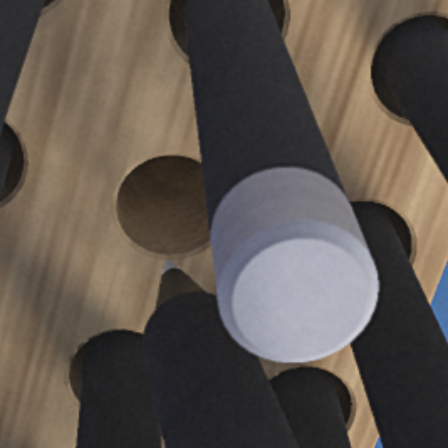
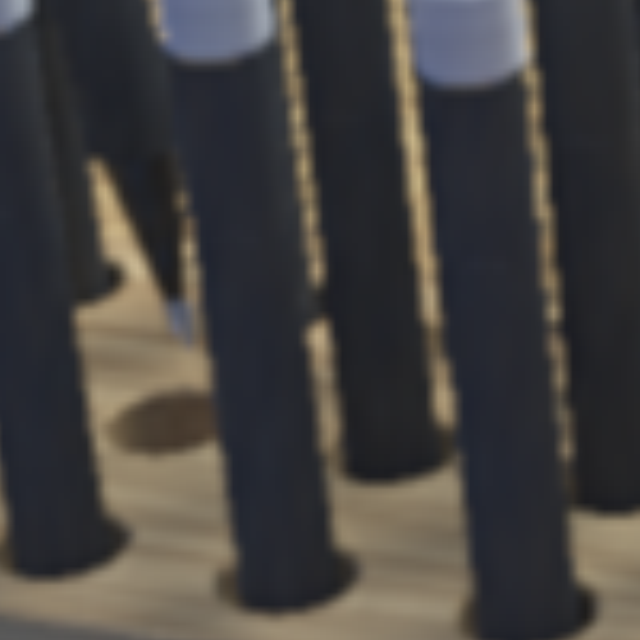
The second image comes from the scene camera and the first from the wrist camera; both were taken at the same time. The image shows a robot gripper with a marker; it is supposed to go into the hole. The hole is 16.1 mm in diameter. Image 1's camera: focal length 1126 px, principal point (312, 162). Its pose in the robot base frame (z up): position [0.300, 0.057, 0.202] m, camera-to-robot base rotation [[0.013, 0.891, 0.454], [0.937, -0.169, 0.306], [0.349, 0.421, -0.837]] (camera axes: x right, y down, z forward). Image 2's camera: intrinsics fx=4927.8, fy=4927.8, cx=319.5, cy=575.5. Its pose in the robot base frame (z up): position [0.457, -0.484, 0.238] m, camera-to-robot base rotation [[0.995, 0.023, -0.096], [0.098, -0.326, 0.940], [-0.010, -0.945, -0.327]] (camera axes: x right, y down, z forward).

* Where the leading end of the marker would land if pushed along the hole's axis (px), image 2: (198, 422)

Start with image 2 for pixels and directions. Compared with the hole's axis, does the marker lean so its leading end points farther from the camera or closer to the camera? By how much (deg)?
7° closer
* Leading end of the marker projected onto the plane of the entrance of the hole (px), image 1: (166, 230)

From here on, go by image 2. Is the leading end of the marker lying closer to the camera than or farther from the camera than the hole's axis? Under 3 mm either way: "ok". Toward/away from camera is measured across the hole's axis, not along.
ok
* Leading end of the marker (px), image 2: (187, 346)
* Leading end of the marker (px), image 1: (168, 264)
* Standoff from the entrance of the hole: 10.6 mm

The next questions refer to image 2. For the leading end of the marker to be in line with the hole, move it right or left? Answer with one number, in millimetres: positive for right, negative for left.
-3.5

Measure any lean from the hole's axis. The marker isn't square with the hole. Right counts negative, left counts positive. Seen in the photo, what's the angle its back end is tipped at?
6°

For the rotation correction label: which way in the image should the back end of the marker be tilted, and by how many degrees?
Right, 6°
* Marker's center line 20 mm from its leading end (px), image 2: (149, 194)
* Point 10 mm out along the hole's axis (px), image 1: (173, 237)
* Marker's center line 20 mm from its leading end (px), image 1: (186, 318)
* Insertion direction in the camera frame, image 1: [-0.14, -0.38, 0.92]
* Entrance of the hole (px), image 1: (171, 207)
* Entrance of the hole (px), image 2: (169, 420)
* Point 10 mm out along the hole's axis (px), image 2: (159, 348)

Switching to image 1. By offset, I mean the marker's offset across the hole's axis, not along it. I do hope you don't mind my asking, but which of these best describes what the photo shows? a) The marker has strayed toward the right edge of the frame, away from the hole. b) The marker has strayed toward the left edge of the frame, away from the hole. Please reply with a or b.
b

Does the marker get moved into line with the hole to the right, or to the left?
right

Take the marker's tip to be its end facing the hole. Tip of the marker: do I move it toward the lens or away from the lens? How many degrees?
Toward the lens, 7°

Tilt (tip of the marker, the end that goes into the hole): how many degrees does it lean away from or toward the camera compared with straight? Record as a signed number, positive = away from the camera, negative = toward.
7°
